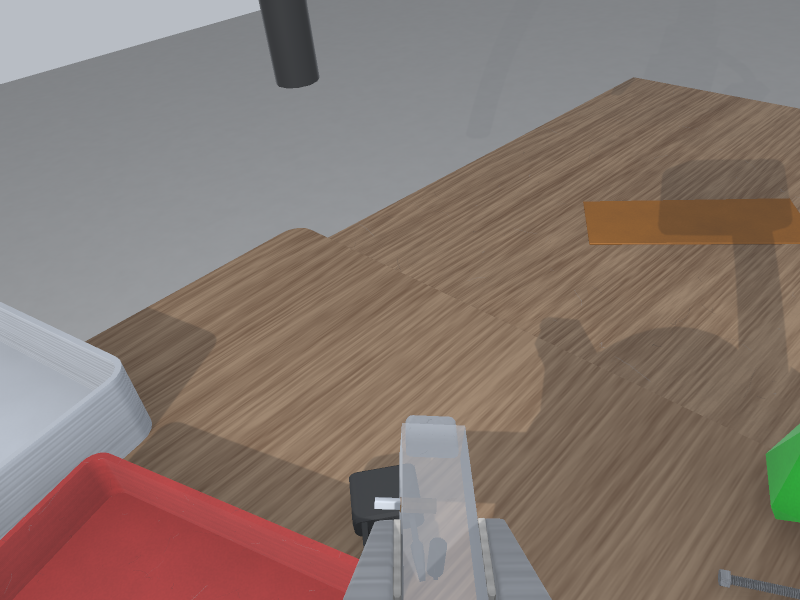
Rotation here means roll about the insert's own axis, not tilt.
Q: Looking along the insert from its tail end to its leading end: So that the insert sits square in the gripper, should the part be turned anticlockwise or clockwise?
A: anticlockwise

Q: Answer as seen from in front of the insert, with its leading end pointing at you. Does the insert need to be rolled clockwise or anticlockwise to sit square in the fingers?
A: clockwise

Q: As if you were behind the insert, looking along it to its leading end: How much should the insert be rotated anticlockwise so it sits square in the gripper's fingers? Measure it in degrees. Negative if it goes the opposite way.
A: 4.5
